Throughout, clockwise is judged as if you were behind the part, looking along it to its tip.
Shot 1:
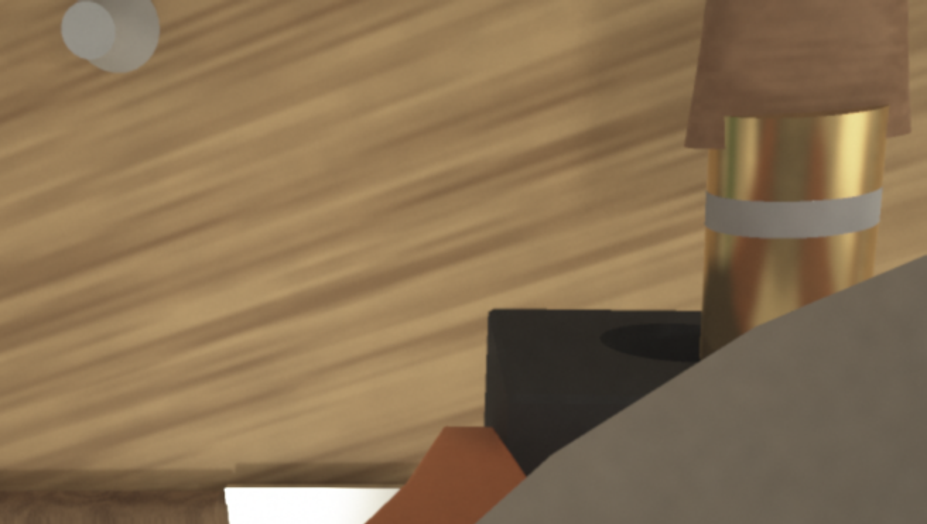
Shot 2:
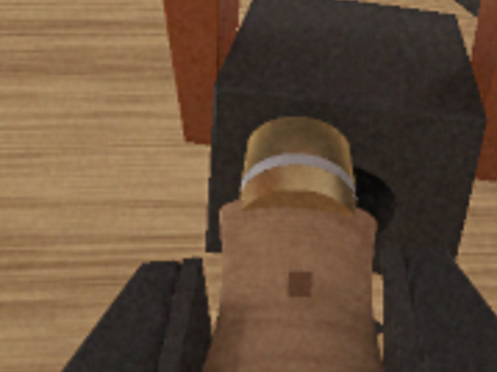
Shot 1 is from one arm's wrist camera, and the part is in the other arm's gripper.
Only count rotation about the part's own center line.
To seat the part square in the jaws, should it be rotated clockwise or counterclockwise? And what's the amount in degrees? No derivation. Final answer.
8.4 deg counterclockwise
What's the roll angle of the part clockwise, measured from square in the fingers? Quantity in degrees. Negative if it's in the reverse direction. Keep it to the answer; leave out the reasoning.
8.4
